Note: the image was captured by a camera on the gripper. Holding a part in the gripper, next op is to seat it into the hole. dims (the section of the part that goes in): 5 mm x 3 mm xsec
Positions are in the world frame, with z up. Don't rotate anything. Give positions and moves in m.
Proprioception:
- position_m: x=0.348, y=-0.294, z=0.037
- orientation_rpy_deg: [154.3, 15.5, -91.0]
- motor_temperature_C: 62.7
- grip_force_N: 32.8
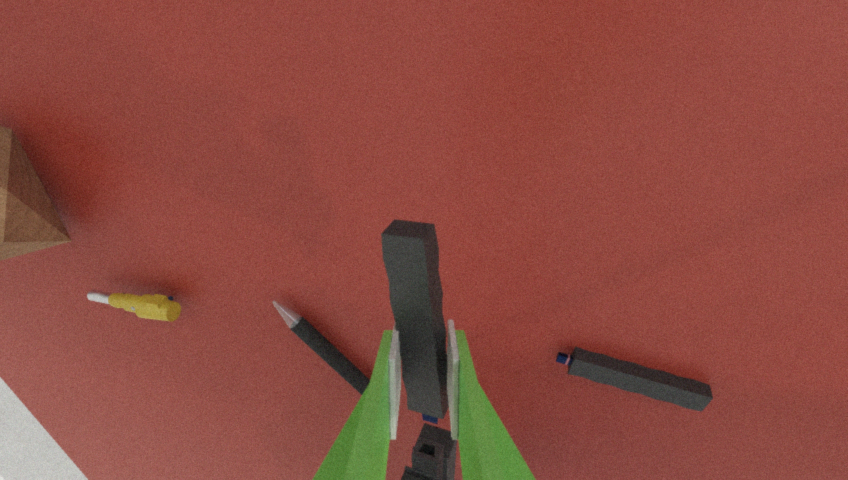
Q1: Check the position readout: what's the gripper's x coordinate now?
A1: 0.348 m
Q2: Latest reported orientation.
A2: [154.3, 15.5, -91.0]
